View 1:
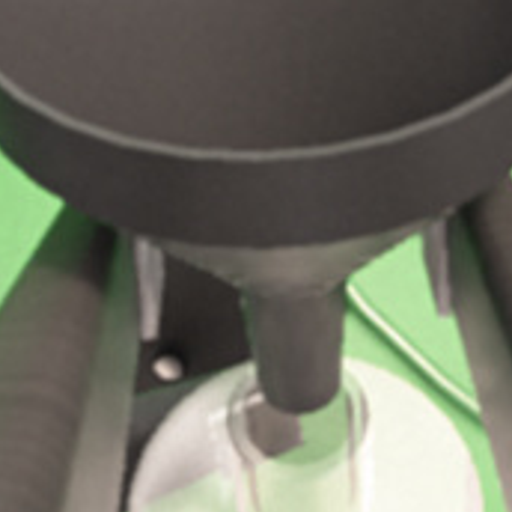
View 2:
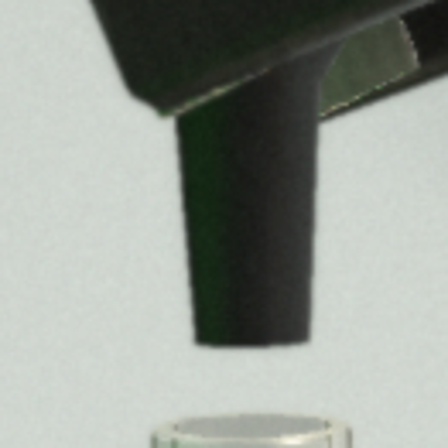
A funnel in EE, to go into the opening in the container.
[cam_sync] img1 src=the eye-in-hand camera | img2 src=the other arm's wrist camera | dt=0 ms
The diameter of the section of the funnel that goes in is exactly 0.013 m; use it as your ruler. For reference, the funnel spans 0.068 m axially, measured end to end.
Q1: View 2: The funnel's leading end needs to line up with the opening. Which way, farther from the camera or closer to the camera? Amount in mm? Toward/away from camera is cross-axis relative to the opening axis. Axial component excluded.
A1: 0.5 mm closer
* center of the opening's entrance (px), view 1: (297, 413)
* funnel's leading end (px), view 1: (299, 377)
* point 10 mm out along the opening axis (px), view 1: (294, 364)
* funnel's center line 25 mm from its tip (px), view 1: (290, 238)
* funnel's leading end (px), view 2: (252, 342)
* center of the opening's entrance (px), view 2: (251, 425)
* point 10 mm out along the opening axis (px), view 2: (249, 313)
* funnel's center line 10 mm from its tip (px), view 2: (249, 228)
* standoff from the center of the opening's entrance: 7.3 mm
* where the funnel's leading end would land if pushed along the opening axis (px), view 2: (254, 424)
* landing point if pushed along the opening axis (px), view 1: (302, 413)
